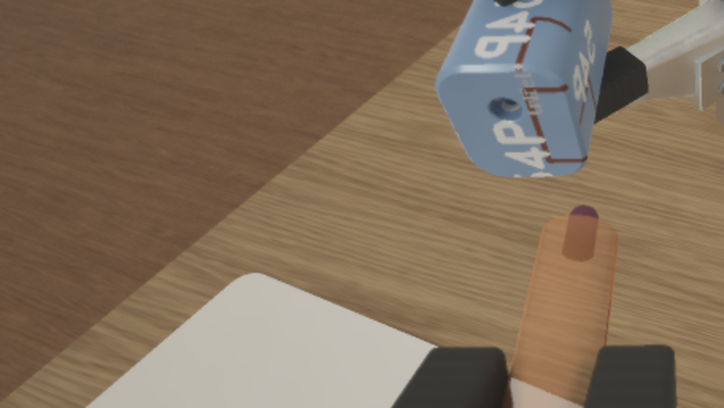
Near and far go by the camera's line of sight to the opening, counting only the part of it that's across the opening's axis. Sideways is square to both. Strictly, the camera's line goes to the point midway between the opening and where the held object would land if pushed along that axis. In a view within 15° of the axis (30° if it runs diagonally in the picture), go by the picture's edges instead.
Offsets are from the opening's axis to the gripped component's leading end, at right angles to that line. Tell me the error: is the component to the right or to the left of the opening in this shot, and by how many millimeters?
To the right, 16 millimeters

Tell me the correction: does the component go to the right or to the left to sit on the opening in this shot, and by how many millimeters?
To the left, 16 millimeters

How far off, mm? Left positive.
-16 mm

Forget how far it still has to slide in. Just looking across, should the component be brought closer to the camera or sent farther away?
closer

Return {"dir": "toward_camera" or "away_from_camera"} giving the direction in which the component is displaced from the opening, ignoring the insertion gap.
{"dir": "away_from_camera"}
